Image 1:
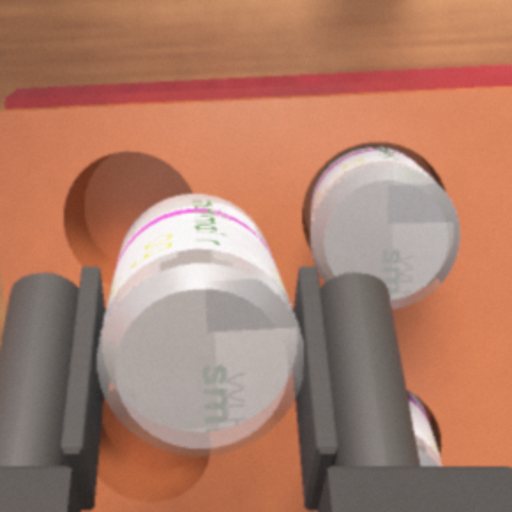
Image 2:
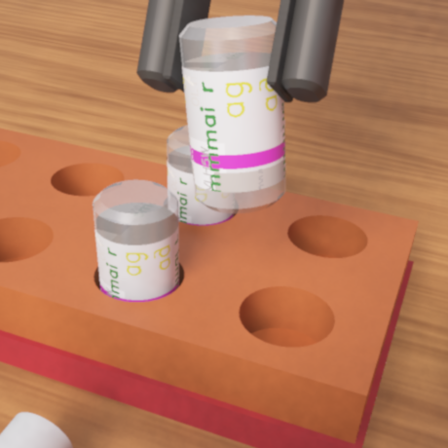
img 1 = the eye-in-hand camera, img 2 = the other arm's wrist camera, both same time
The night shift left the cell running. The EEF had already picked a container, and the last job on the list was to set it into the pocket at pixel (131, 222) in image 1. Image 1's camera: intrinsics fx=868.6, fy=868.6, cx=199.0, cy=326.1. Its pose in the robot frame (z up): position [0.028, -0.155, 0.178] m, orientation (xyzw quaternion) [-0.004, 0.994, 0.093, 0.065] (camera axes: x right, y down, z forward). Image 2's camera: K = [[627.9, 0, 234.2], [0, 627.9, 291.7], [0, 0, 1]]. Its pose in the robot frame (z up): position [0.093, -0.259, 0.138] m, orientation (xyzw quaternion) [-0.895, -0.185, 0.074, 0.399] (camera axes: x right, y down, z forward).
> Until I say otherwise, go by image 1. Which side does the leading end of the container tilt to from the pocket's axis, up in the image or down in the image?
up
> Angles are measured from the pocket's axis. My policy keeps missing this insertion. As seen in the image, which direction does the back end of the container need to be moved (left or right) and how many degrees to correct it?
Left, 9 degrees
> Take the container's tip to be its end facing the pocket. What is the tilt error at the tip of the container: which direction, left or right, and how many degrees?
Left, 9°
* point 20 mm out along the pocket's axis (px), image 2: (294, 251)
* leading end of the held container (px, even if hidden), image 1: (194, 265)
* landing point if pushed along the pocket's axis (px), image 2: (234, 295)
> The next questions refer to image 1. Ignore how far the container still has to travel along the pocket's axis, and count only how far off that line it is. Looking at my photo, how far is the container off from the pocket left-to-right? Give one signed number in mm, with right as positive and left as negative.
+15.5 mm
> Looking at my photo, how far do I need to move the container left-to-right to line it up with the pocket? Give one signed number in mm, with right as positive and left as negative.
-15.5 mm
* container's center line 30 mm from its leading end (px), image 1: (199, 337)
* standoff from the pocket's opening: 2.97 cm
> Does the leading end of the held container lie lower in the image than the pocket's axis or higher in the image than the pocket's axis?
lower
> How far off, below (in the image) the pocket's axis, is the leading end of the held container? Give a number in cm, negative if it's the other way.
0.13
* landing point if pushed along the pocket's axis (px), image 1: (216, 231)
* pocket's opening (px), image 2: (286, 315)
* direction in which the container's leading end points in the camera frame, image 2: [0.06, 0.86, 0.50]
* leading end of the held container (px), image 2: (240, 198)
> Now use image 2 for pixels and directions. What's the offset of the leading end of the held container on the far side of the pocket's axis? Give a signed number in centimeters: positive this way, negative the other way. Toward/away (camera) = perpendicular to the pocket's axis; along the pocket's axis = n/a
0.62
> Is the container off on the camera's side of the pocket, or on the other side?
the other side
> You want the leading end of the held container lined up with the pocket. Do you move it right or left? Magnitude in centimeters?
right, 1.43 cm
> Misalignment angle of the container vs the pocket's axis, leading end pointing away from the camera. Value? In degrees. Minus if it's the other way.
-6
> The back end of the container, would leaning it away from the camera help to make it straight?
No
